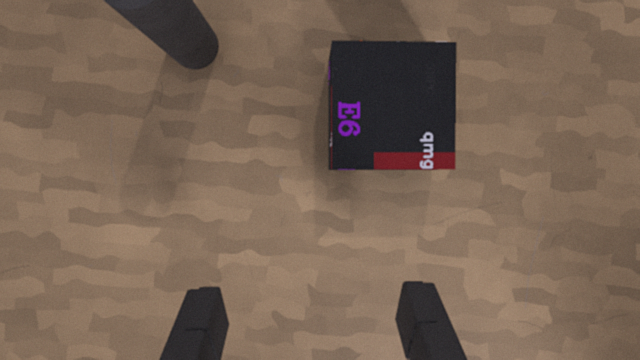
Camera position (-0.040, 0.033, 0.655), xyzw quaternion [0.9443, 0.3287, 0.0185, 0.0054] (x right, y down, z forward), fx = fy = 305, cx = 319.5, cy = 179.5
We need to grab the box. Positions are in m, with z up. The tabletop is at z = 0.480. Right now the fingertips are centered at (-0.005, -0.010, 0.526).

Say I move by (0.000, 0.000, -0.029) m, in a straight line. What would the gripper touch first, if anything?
Nothing
